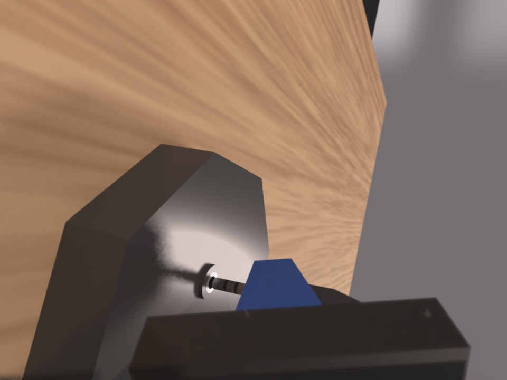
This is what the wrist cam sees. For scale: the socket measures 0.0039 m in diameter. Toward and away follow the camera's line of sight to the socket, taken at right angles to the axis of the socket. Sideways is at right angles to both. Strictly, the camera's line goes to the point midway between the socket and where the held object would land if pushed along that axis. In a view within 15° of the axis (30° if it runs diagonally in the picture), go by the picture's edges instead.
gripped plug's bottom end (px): [213, 282]
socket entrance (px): [211, 282]
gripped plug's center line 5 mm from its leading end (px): [228, 286]
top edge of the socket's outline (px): [213, 276]
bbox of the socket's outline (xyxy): [208, 276, 215, 289]
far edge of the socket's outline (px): [214, 283]
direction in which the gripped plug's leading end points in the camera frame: [-0.91, -0.09, 0.41]

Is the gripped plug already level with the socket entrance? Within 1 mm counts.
yes
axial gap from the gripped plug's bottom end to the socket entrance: 0 mm
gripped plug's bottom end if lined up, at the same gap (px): [212, 282]
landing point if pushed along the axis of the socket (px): [213, 282]
